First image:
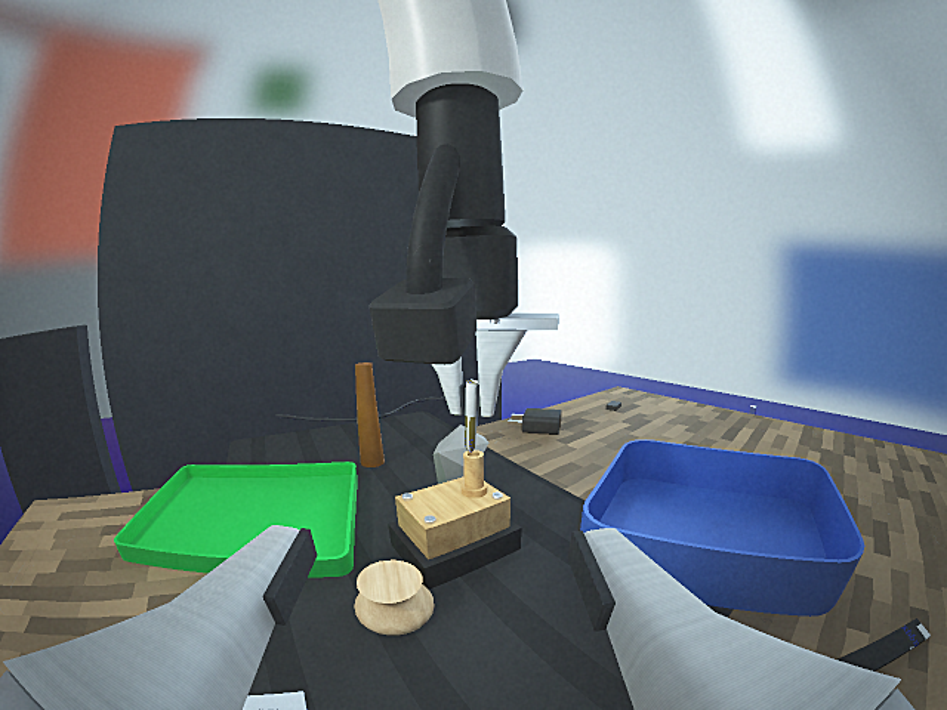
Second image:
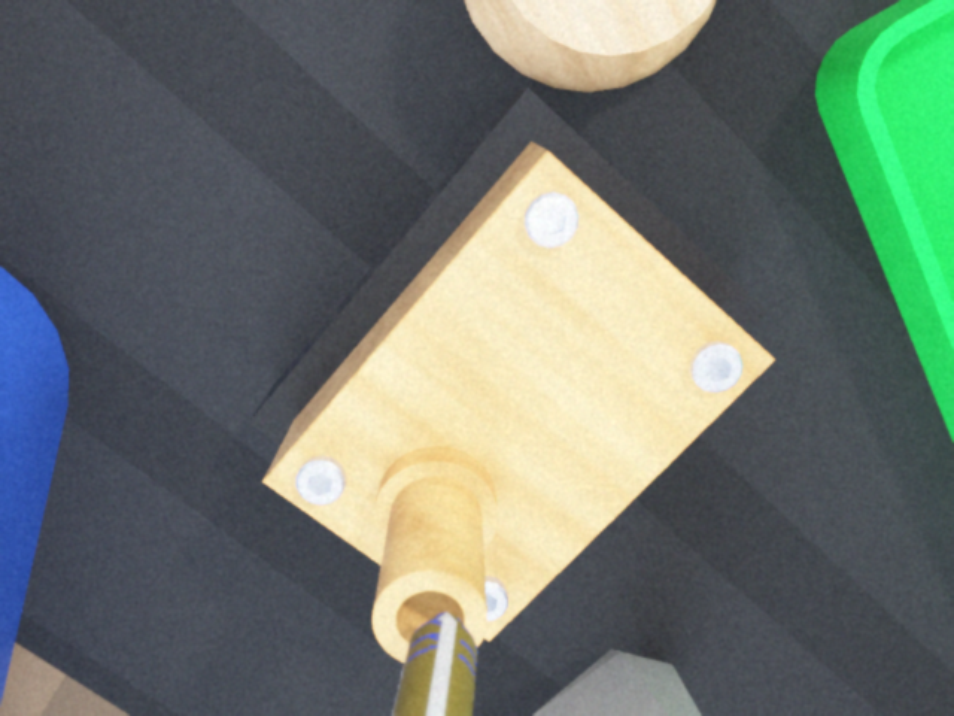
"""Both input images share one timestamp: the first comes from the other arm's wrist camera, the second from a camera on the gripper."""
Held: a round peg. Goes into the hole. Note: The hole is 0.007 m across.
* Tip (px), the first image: [470, 450]
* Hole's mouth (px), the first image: [473, 454]
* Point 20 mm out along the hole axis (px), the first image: [472, 421]
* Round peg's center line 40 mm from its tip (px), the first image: [471, 385]
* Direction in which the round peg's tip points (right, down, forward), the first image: [-0.02, 0.96, 0.28]
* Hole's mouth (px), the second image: [430, 620]
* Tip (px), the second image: [446, 628]
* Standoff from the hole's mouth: 2.2 mm
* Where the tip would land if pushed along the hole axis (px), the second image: [446, 614]
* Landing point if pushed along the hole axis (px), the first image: [470, 454]

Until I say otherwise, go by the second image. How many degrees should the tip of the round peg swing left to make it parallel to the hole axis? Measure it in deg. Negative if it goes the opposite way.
4

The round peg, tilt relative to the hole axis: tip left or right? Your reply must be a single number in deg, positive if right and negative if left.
4

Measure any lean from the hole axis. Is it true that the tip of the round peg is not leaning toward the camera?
Yes

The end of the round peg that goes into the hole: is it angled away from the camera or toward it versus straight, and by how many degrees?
Away from the camera, 6°

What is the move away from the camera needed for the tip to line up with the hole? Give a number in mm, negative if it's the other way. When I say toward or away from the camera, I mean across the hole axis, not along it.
0.8

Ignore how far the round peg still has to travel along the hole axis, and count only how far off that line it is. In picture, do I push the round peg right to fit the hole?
No

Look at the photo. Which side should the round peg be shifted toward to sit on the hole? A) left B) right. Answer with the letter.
A

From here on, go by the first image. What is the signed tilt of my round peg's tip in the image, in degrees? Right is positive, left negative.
-2°

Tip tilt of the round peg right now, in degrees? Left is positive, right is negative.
+2°
